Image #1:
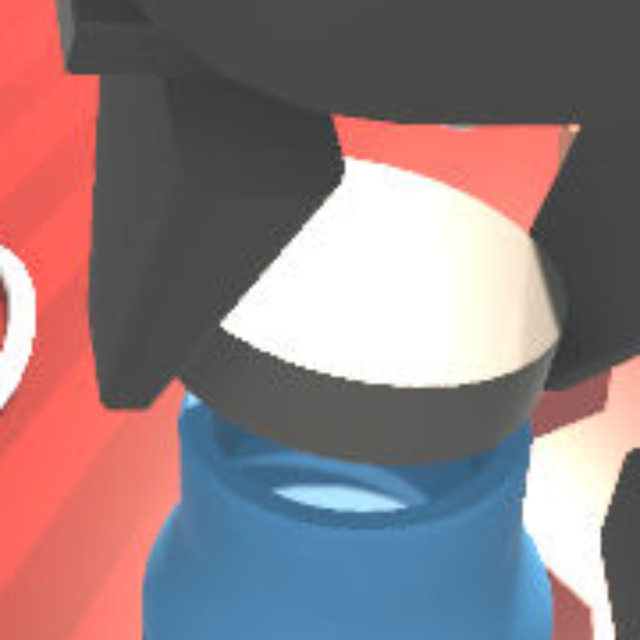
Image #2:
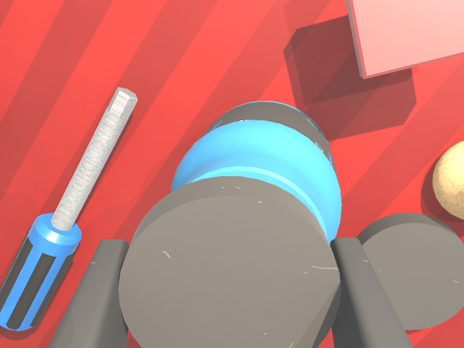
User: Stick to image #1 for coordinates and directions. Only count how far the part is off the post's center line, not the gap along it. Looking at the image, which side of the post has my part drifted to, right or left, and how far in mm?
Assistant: Left, 2 mm

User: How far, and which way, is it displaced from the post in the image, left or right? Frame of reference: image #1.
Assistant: 2 mm left

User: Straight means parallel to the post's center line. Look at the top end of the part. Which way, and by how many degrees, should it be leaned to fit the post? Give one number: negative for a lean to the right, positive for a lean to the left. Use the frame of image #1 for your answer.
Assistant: +9°

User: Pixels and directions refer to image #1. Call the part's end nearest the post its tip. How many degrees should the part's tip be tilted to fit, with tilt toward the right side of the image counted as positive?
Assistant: 9°

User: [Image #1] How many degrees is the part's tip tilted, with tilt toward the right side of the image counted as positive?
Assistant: -9°
